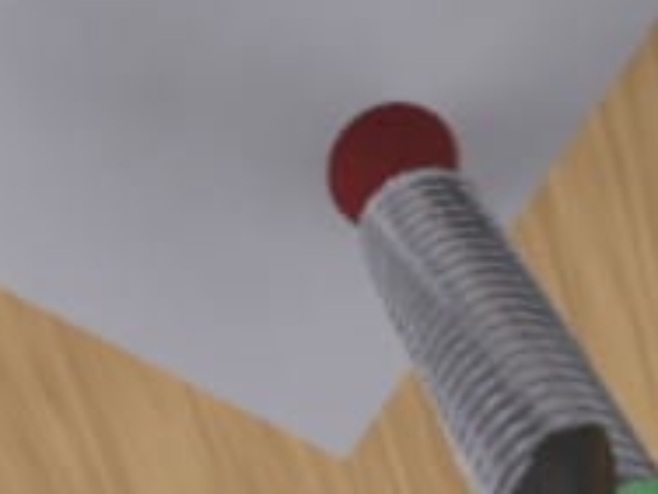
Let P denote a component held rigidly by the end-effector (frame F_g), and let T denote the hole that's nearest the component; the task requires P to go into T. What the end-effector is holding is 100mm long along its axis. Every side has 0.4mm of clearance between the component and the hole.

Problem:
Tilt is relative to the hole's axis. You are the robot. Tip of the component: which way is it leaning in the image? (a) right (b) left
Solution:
a

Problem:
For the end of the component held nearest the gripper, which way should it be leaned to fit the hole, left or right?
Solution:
right

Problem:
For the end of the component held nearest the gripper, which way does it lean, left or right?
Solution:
left

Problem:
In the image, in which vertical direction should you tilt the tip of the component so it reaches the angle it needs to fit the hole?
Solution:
Down

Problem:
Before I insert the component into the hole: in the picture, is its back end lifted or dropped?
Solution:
Dropped

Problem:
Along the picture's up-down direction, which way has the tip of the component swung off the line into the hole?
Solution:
Upward

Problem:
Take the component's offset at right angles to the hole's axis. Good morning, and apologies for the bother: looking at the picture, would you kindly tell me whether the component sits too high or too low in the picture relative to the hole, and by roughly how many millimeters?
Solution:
Too low, by 4.2 mm

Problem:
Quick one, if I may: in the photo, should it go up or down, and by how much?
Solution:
Up, 4.2 mm

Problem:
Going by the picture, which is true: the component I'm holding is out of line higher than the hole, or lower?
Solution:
lower
